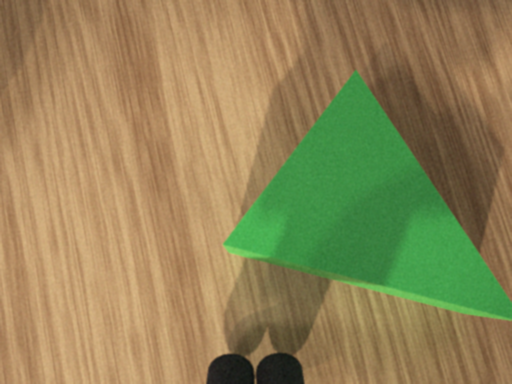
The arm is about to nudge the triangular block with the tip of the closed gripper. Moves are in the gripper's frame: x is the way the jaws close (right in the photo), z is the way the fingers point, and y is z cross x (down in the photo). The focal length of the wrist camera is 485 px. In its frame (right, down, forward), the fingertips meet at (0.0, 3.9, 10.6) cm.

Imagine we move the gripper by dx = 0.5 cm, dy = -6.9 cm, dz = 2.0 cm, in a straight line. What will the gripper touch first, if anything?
The triangular block
